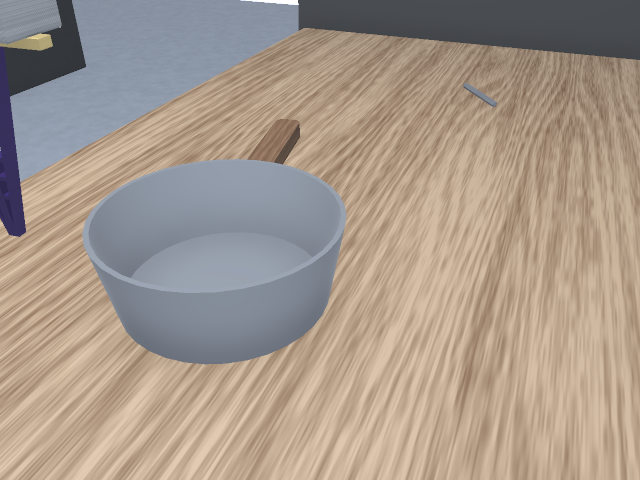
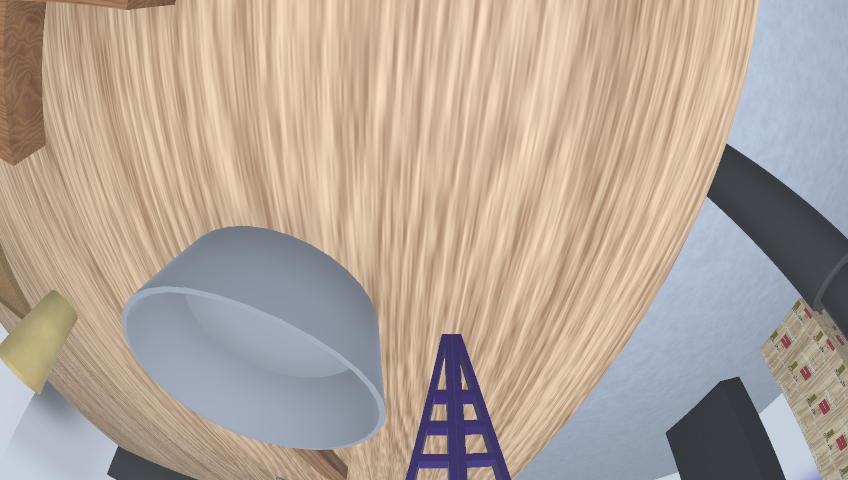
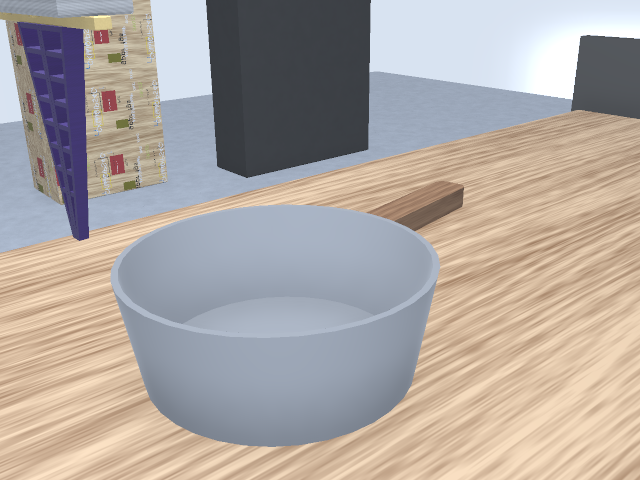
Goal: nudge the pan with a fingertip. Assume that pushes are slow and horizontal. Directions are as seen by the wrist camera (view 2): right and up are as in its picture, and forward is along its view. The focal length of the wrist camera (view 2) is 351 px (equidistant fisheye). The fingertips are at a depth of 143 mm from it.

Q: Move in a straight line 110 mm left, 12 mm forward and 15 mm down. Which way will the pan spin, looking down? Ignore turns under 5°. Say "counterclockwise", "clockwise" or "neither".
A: counterclockwise

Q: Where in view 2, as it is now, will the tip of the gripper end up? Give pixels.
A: (231, 349)

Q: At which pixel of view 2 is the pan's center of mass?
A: (266, 345)

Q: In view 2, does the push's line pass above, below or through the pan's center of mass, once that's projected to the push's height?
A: Above it

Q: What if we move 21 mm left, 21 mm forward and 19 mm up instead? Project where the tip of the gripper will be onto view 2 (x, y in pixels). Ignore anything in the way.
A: (403, 286)

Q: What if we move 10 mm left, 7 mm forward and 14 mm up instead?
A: (427, 303)
